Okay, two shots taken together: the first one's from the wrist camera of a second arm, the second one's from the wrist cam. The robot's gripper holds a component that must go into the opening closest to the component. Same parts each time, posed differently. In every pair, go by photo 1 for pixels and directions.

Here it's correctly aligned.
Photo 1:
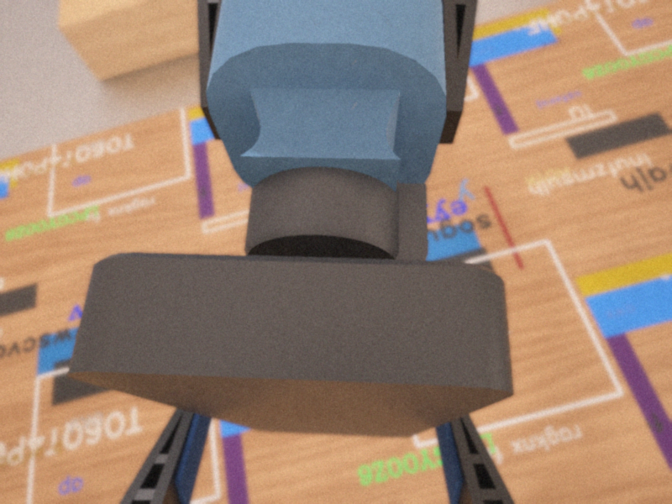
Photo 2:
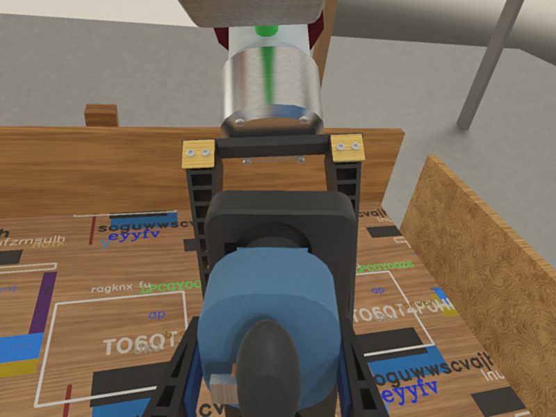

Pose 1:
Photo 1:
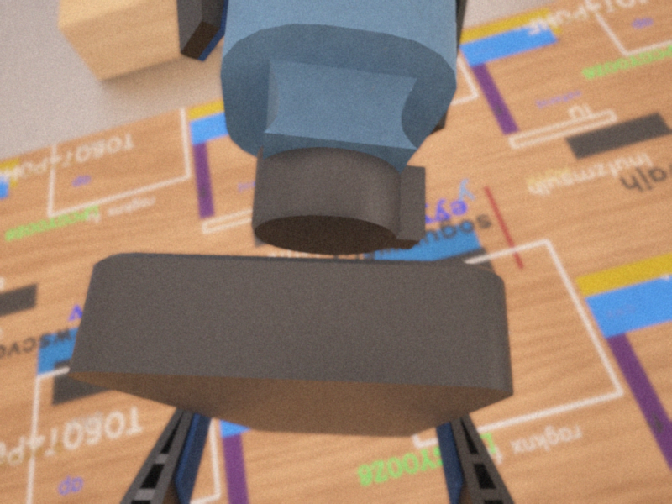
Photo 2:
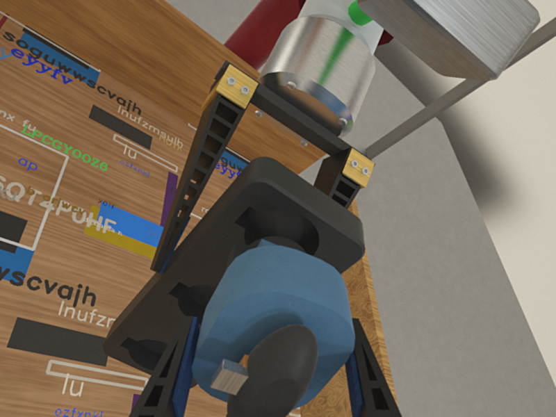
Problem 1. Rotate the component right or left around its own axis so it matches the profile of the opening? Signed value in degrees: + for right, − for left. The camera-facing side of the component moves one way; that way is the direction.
-11
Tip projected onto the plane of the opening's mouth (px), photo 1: (321, 301)

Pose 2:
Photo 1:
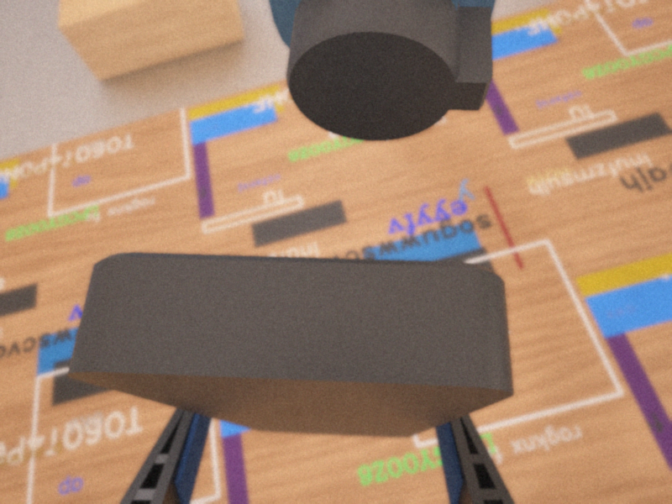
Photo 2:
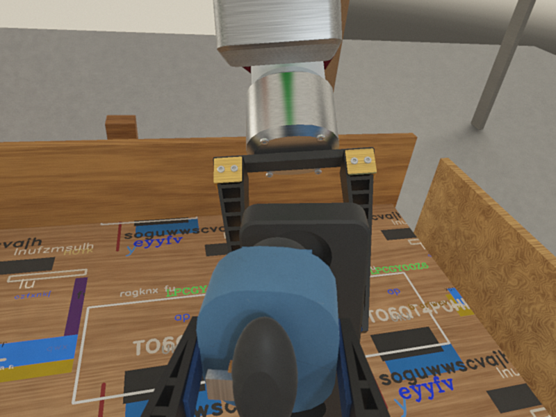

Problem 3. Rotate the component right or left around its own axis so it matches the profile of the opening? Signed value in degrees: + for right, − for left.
+2
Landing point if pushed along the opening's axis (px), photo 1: (367, 260)

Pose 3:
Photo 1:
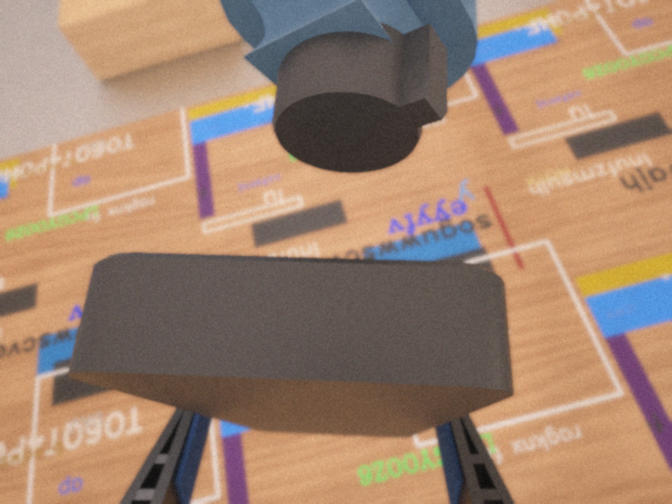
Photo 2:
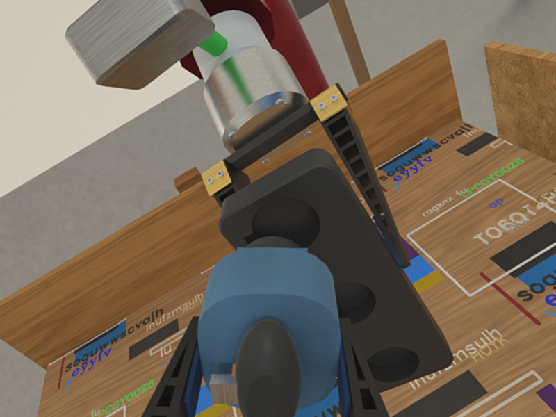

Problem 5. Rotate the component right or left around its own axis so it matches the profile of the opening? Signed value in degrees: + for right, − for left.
+33
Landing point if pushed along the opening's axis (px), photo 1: (339, 288)

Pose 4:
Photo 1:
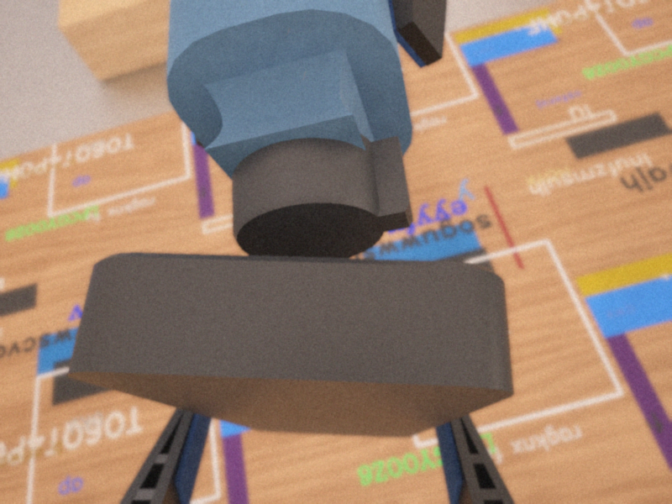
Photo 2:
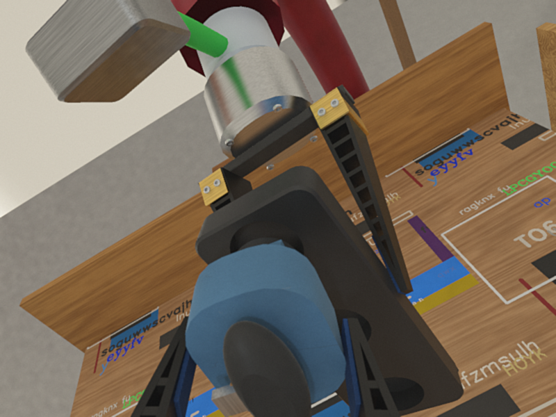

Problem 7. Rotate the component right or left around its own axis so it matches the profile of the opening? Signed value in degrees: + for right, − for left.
+12
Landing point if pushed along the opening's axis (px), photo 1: (307, 295)
